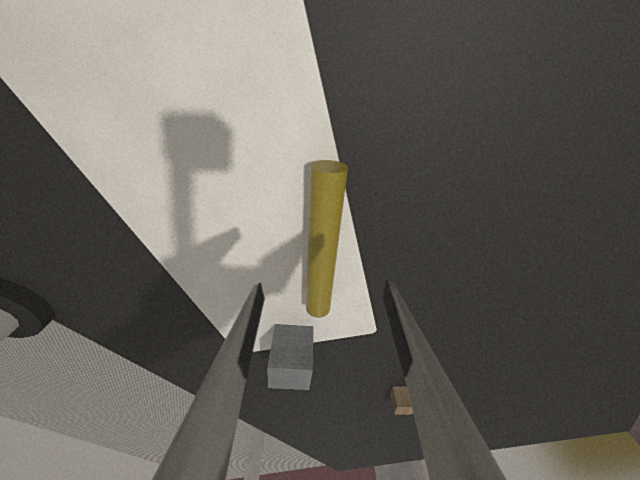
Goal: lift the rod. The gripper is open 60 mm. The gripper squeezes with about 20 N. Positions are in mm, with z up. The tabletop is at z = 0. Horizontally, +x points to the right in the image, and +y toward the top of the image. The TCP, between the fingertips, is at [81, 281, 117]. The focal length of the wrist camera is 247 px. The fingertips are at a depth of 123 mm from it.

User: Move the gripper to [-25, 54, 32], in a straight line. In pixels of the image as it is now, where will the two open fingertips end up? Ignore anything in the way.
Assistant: [217, 361] and [262, 360]

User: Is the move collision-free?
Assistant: No

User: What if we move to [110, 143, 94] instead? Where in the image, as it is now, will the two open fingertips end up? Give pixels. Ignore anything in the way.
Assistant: [320, 376] and [386, 375]

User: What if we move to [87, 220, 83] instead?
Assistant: [290, 311] and [369, 310]

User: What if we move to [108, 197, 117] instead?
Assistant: [317, 373] and [404, 372]

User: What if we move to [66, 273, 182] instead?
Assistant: [179, 469] and [377, 467]
